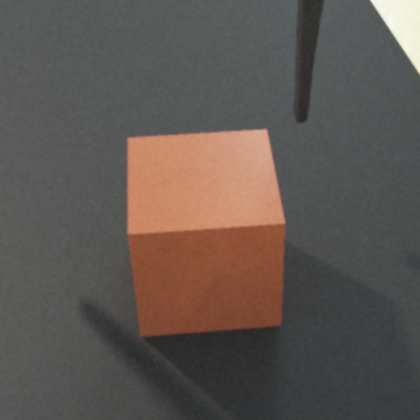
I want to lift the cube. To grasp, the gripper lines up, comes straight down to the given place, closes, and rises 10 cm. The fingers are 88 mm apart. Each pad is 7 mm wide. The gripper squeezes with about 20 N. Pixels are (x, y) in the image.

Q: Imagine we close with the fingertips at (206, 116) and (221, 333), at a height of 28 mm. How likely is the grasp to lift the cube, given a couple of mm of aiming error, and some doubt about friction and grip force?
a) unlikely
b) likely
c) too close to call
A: b
